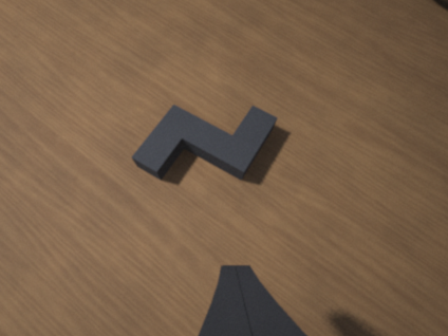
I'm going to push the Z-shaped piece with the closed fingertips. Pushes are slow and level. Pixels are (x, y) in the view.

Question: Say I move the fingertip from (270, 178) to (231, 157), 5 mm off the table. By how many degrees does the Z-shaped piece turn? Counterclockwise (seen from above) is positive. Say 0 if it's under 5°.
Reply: 0
